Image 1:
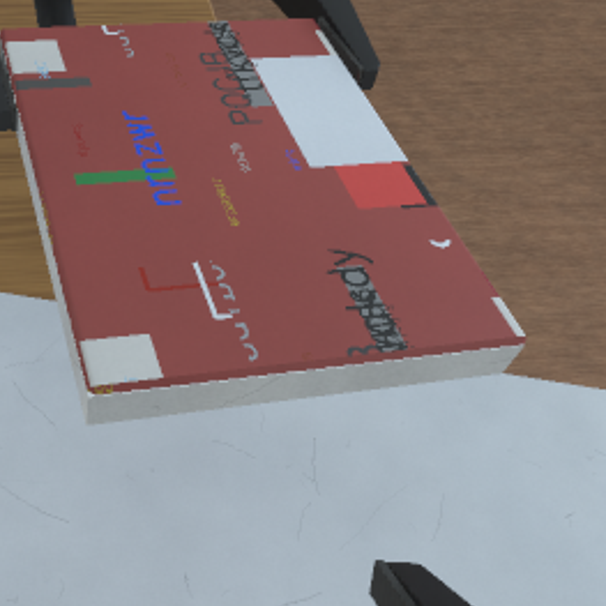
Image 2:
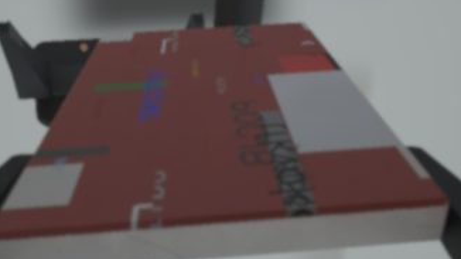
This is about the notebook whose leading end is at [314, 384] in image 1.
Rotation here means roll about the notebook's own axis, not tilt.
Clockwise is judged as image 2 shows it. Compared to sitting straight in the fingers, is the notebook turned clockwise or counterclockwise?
counterclockwise

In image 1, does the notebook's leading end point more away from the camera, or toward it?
toward

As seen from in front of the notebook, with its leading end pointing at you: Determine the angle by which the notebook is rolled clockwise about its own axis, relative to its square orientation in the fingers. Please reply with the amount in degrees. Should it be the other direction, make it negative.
2

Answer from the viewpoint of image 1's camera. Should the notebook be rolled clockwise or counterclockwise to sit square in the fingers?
counterclockwise
